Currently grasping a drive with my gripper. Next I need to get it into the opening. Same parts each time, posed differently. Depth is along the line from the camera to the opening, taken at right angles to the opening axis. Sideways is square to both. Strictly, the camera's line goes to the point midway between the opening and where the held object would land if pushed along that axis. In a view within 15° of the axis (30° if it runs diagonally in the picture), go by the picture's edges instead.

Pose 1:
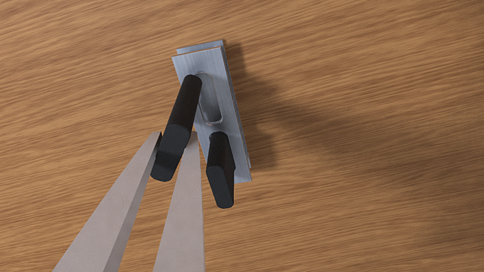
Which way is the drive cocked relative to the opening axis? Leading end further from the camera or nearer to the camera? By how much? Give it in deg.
nearer, 3°
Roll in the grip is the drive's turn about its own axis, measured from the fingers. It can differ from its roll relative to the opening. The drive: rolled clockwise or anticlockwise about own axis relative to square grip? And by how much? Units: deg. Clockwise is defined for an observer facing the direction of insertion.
clockwise, 25°
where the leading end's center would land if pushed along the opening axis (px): (187, 95)

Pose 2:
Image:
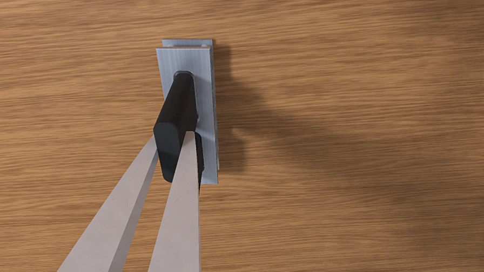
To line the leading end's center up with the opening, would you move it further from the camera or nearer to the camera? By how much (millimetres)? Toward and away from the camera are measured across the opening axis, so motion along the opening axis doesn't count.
0.0 mm
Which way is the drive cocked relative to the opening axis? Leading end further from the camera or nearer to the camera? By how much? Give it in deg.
0°
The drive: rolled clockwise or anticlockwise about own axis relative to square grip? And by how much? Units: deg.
0°
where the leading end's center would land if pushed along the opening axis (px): (187, 99)

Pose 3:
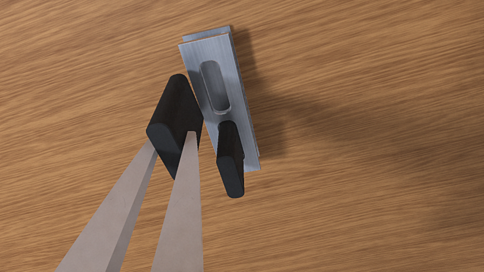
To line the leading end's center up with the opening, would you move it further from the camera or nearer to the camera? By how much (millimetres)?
nearer, 9.1 mm
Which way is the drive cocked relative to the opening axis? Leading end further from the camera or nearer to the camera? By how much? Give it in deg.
0°
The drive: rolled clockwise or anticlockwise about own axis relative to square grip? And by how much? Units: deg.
anticlockwise, 16°
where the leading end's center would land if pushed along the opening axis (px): (188, 94)

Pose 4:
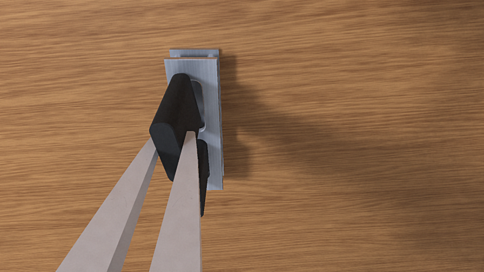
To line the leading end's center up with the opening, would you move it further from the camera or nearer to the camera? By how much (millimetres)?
further, 5.0 mm
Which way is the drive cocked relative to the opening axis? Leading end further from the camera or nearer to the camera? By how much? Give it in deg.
0°
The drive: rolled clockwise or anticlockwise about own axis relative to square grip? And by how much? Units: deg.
anticlockwise, 9°
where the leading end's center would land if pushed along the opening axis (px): (187, 99)

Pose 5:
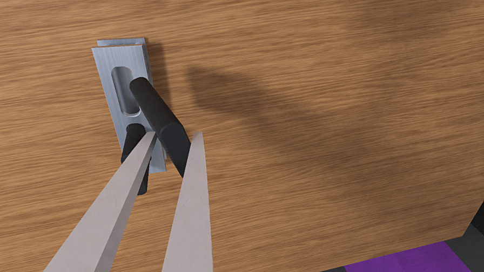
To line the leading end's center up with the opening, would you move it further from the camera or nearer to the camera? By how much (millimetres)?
further, 12.5 mm
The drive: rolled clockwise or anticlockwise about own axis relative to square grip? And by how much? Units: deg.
anticlockwise, 13°
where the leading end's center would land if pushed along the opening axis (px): (151, 83)

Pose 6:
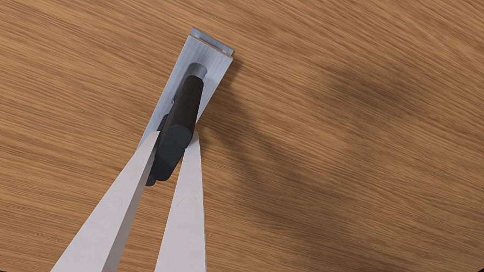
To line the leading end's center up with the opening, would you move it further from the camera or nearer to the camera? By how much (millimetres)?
nearer, 0.4 mm
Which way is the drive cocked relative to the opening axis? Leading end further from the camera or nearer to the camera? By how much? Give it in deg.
0°
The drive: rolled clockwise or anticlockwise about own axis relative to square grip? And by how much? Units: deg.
clockwise, 30°
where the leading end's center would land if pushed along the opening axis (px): (189, 88)

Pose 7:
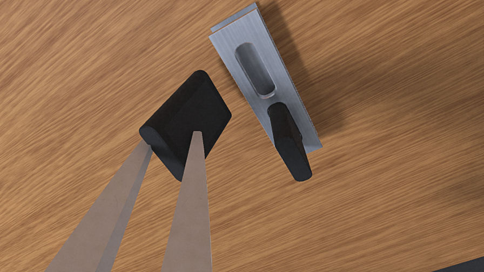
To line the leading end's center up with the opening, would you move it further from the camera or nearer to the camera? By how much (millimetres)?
nearer, 14.2 mm
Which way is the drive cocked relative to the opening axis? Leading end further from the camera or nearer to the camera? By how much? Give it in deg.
nearer, 7°
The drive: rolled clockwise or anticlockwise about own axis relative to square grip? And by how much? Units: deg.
anticlockwise, 30°
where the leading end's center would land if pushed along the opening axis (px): (213, 91)

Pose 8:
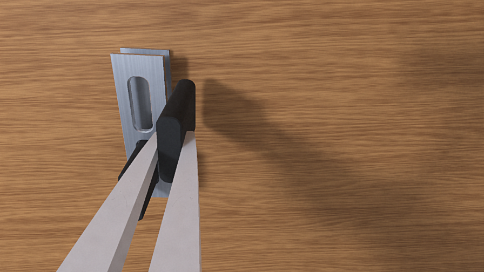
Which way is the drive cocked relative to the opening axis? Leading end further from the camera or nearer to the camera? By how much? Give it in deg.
0°
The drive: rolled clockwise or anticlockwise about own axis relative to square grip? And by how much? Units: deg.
clockwise, 4°
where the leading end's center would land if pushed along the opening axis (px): (187, 105)
